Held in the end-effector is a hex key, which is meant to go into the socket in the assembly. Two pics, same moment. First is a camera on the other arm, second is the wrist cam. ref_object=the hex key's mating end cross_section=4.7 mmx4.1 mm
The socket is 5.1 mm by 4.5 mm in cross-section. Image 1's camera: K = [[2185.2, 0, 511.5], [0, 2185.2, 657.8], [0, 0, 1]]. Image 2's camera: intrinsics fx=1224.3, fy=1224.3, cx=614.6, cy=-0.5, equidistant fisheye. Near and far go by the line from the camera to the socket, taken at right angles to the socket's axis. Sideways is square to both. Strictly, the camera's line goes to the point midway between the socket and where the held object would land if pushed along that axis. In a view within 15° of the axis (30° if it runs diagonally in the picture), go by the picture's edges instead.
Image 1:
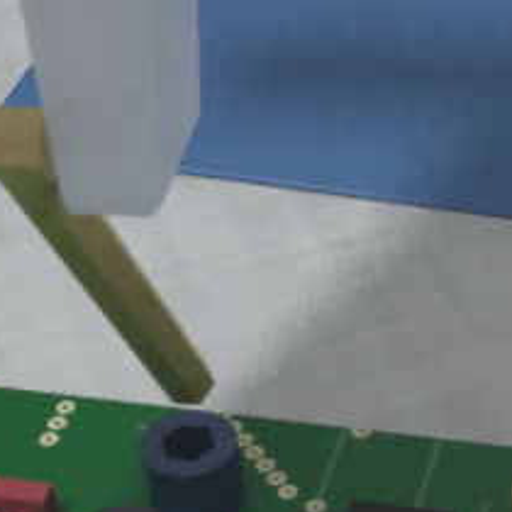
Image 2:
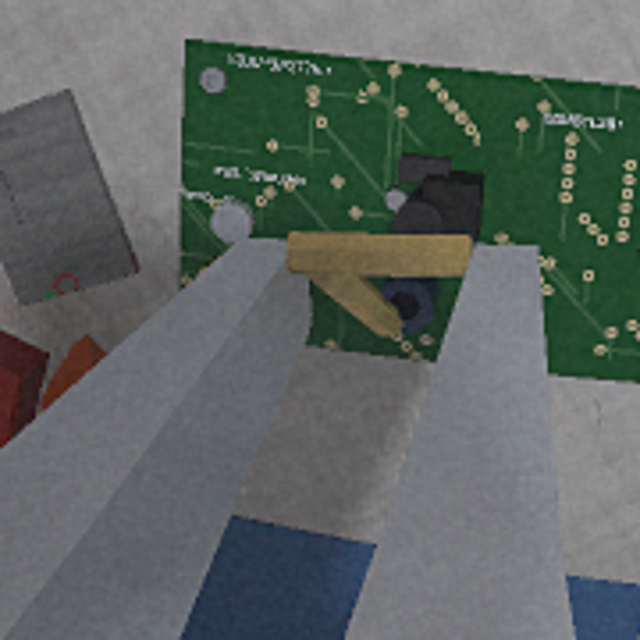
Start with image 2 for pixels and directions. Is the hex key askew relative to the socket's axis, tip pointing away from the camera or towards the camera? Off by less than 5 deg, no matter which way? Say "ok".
Away
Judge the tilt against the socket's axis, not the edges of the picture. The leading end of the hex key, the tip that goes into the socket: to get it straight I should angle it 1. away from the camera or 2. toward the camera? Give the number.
2
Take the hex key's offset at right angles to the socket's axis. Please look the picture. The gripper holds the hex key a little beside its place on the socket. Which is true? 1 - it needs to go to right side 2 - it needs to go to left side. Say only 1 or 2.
1
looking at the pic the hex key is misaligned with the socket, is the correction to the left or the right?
to the right
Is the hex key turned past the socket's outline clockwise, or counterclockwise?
counterclockwise
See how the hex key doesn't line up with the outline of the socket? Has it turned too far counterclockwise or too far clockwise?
counterclockwise
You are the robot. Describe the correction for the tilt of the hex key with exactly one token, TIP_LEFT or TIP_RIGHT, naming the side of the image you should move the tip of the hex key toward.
TIP_LEFT
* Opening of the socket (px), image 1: [188, 442]
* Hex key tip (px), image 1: [189, 382]
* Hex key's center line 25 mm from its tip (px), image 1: [112, 278]
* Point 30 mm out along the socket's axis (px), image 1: [132, 160]
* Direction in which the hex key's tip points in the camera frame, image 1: [0.09, 0.19, 0.98]
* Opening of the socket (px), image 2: [404, 305]
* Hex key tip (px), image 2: [388, 323]
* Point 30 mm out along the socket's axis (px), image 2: [368, 390]
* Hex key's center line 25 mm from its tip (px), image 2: [355, 292]
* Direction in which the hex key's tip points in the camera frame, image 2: [-0.01, 0.40, 0.92]
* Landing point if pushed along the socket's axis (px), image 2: [396, 305]
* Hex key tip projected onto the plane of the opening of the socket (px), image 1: [201, 443]
